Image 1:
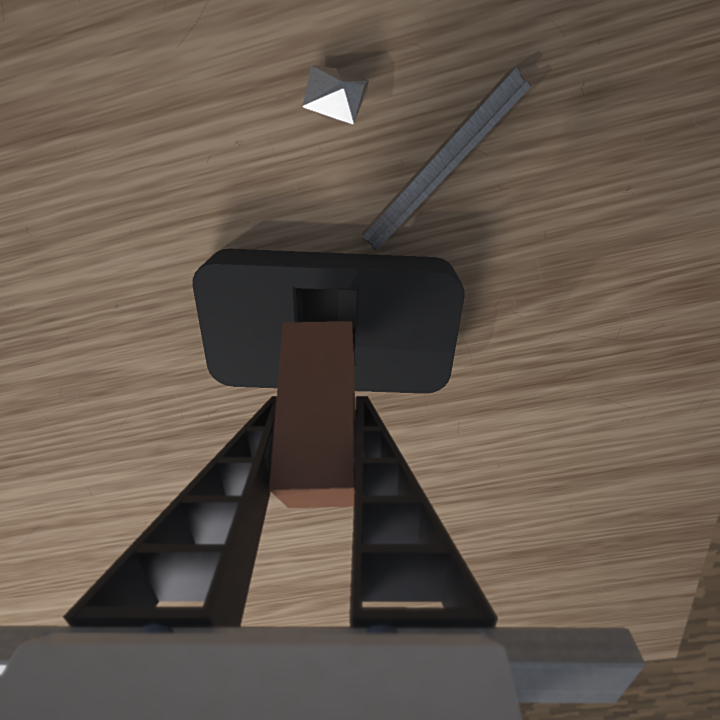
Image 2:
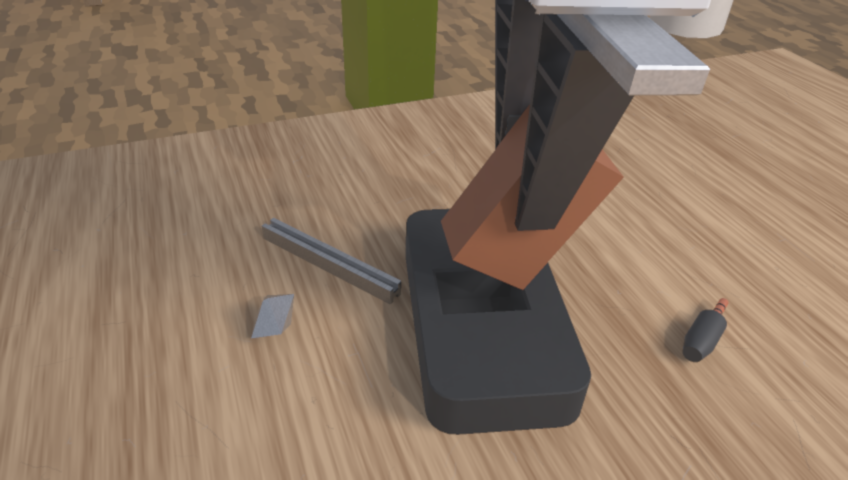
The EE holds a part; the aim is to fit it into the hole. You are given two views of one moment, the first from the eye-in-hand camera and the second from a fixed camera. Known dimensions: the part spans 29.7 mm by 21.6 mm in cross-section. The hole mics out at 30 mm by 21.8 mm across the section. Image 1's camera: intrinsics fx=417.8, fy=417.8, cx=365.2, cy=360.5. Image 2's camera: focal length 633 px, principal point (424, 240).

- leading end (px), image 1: (321, 345)
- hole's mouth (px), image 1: (326, 327)
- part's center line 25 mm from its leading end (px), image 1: (319, 414)
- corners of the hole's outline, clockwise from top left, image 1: (295, 289), (356, 291), (354, 363), (298, 361)
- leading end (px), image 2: (481, 255)
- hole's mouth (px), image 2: (480, 288)
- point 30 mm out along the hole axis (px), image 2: (488, 222)
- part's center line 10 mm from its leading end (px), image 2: (498, 234)
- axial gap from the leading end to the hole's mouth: 16 mm
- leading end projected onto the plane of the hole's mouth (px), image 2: (477, 289)
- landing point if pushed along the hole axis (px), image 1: (325, 325)

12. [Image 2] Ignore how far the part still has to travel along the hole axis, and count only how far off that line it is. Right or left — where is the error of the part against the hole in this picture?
Left

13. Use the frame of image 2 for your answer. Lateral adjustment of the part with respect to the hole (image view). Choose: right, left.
Right

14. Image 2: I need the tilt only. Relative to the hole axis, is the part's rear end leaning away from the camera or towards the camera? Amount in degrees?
away, 12°

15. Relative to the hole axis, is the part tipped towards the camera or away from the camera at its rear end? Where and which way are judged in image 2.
away

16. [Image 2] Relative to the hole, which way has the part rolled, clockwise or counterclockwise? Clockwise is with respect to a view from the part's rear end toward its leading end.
counterclockwise

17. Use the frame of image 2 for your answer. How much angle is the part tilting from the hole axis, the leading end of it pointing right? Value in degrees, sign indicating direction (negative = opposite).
-30
